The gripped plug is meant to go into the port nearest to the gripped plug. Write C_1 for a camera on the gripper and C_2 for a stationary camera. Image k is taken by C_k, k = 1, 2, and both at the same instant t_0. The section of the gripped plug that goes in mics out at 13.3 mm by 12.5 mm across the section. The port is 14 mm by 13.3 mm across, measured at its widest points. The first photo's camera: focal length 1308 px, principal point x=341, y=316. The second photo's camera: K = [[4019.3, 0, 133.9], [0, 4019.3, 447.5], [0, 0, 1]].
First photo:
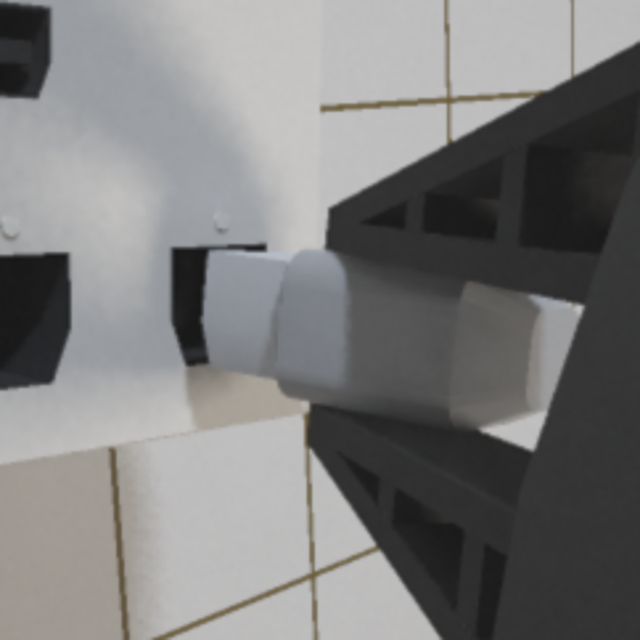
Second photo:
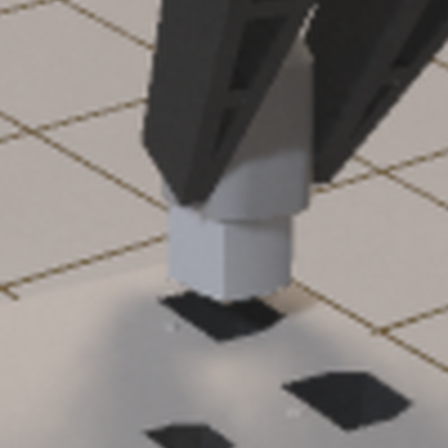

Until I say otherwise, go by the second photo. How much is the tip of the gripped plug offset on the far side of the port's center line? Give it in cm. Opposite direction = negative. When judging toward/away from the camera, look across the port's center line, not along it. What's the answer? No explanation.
-0.07
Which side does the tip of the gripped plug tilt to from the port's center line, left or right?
right
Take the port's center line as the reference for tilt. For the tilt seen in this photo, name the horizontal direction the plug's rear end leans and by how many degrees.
Left, 5°
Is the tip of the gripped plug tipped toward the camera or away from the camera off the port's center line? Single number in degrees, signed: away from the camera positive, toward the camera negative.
-10
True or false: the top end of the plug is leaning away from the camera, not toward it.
True
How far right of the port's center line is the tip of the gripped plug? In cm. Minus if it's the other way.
+0.06
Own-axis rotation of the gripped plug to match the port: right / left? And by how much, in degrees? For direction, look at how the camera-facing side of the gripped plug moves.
right, 4 degrees
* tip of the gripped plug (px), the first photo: x=240, y=308
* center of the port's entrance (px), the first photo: x=220, y=304
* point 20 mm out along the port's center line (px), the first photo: x=348, y=323
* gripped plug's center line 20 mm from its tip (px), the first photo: x=396, y=333
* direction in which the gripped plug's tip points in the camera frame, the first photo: [-0.84, -0.13, 0.53]
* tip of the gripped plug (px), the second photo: x=233, y=284
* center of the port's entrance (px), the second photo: x=225, y=311
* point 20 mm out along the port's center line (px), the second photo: x=242, y=176
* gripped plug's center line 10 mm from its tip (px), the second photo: x=235, y=212
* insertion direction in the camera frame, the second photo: [-0.10, 0.87, 0.48]
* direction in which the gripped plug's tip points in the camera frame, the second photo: [-0.02, 0.95, 0.32]
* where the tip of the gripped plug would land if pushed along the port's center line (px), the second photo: x=229, y=314
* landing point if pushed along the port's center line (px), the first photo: x=213, y=304
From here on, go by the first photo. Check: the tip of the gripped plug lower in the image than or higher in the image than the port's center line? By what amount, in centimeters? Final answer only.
lower, 0.01 cm
